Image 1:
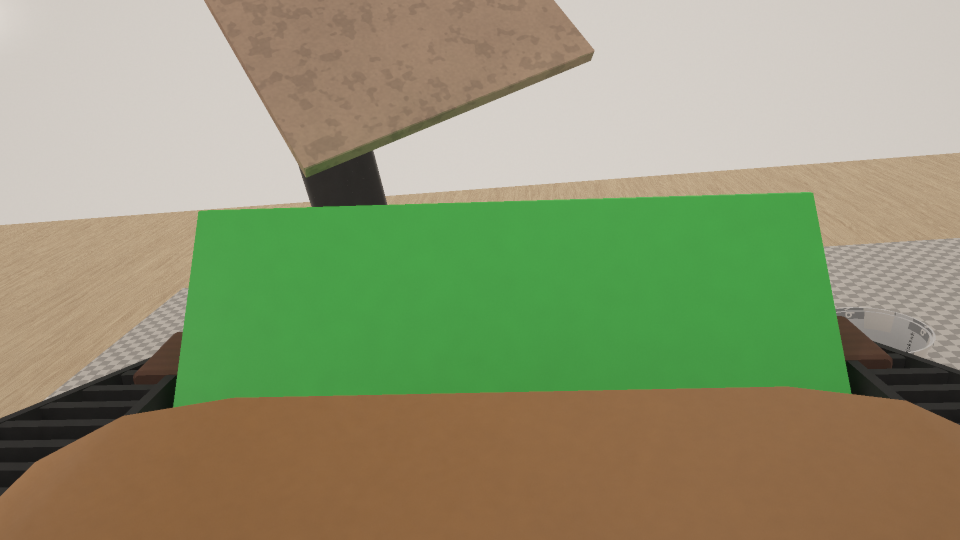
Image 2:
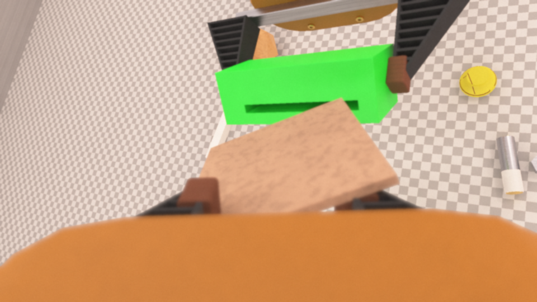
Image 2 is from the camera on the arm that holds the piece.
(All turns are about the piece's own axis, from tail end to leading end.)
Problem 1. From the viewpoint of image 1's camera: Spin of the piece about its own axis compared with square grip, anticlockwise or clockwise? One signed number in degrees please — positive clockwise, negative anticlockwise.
20
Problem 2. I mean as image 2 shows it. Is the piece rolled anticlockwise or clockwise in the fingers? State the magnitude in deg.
Anticlockwise, 20 deg
